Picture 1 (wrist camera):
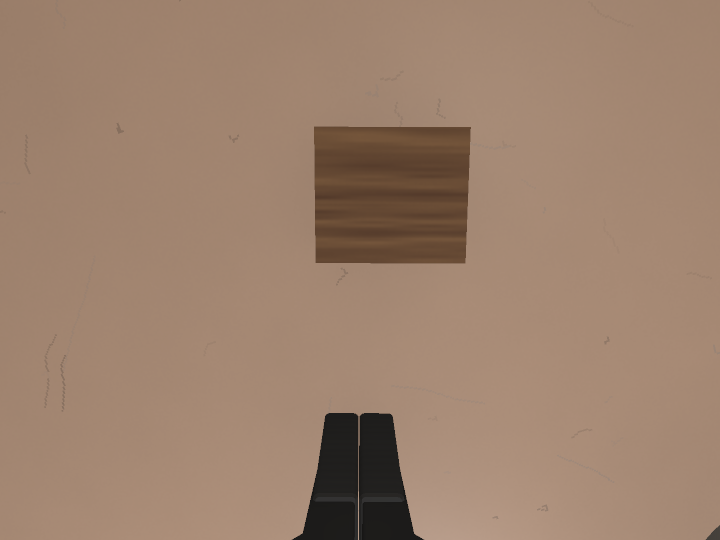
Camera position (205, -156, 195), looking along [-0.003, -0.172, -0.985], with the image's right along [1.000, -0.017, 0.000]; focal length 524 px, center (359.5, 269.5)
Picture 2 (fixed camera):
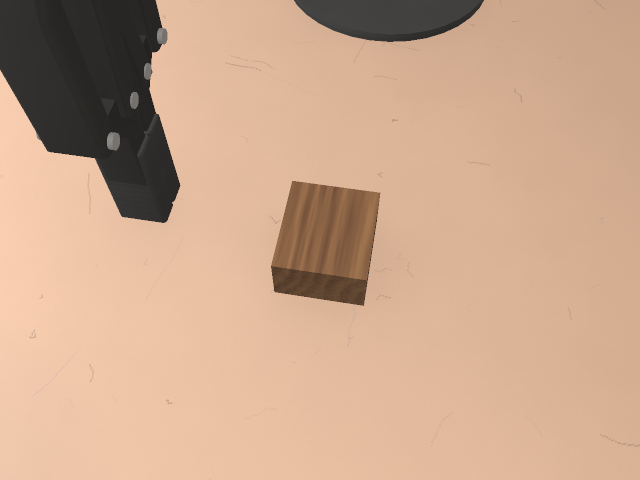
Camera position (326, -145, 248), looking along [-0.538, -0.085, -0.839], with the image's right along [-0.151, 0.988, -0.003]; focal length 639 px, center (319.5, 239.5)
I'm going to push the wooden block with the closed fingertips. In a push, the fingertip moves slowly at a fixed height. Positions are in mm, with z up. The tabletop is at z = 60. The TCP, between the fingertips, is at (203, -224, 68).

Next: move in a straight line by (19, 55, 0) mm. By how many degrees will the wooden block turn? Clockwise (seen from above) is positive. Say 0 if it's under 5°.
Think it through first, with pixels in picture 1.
The push goes from (358, 442) to (435, 230).
In picture 1, it goes mostly up.
The center of mass is at (389, 195).
The push's line passes right of the center of mass.
Pushing up, right of the center of mass, turns it counterclockwise.
Answer: -15
